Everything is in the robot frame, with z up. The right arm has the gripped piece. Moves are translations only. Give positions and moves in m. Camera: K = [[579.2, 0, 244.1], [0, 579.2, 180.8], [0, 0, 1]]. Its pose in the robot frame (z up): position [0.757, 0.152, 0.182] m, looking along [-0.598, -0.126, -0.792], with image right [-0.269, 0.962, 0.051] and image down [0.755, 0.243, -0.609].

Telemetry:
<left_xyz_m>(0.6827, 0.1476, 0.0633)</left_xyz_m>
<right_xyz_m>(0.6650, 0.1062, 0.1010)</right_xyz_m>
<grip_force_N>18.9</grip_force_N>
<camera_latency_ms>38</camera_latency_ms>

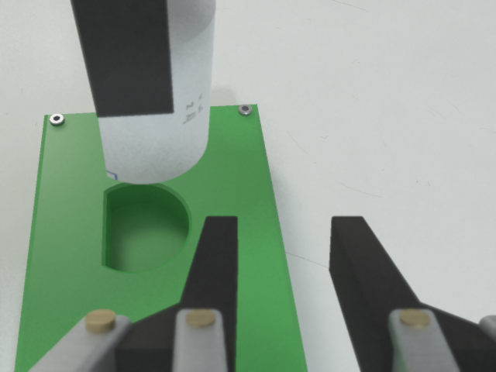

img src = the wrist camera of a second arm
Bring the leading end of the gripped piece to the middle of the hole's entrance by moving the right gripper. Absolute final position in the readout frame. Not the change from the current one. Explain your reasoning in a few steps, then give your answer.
Now at (0.6650, 0.1062, 0.1010)
Move by (0.0009, -0.0064, -0.0440)
x: 0.6650 + 0.0009 = 0.6659
y: 0.1062 - 0.0064 = 0.0998
z: 0.1010 - 0.0440 = 0.0570
Final answer: (0.6659, 0.0998, 0.0570)
